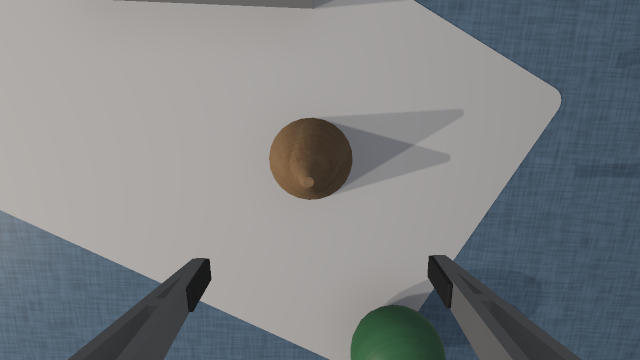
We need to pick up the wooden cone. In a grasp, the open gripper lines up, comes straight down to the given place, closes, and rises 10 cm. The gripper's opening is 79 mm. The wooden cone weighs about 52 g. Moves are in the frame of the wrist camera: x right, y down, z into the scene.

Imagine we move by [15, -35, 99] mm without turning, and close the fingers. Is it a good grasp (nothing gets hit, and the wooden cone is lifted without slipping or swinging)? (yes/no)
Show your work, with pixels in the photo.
Open fingertips: [282, 176] and [403, 174]
Their height above the table: 49 mm
Way in: clear.
The fingers overlap it by 21 mm from their tips.
Width at the pads: 23 mm
Once gripped, the pads press on it about 25° from head-on.
Weight: about 52 g
Center of mass: [310, 164], 1 mm horizontally from the middle of where it's gripped
The pads can hold that.
Answer: yes
